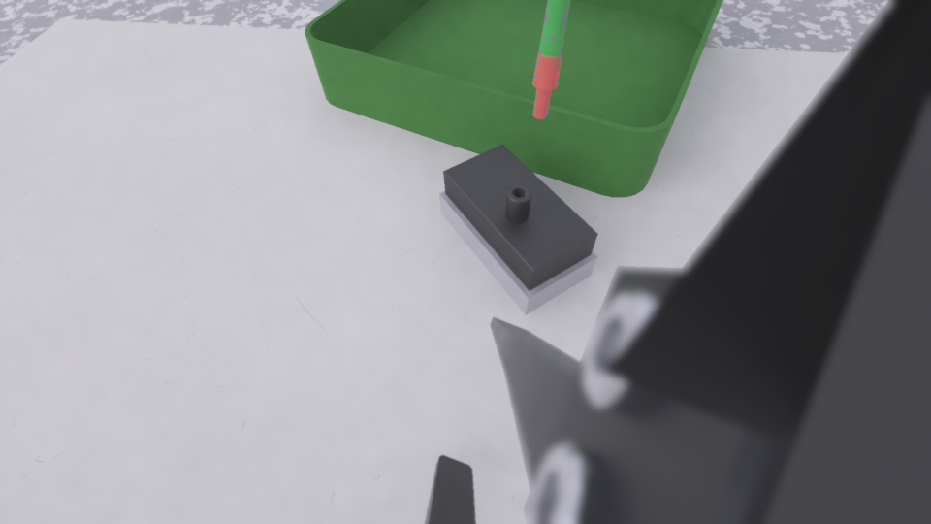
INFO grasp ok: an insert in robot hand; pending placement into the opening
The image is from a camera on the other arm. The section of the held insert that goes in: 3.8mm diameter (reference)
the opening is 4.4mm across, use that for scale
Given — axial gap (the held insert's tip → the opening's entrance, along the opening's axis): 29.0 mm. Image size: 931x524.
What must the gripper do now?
Tilt the insert's rear end 2 degrees left and 9 degrees to the near side, pivoting on its tip. Move the insert 3.5 mm left and 1.5 mm to the near side. Then guide it straight in.
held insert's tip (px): (539, 115)
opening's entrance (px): (519, 192)
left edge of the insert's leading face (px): (532, 114)
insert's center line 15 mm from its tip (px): (549, 60)
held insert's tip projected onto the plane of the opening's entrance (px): (530, 190)
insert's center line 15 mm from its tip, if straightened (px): (546, 64)
